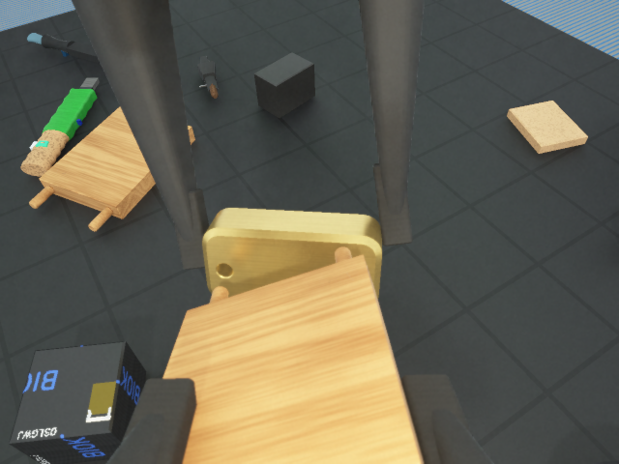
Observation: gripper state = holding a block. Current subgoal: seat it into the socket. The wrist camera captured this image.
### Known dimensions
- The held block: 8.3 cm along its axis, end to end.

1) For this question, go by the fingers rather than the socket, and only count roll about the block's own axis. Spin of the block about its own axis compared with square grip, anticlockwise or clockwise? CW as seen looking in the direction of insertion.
anticlockwise
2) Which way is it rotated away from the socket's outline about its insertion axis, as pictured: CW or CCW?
CCW
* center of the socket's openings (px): (285,274)
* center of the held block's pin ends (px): (280,273)
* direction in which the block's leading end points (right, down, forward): [-0.02, -0.41, 0.91]
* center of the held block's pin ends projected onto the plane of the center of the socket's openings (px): (283,263)
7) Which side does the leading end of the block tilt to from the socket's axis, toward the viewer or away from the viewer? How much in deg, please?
7° away
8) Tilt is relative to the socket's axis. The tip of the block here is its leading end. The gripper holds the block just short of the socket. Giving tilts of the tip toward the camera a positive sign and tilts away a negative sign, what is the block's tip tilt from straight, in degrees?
-7°
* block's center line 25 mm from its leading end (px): (278,318)
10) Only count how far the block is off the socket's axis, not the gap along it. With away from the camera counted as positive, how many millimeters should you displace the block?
4 mm
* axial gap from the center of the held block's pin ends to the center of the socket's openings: 6 mm
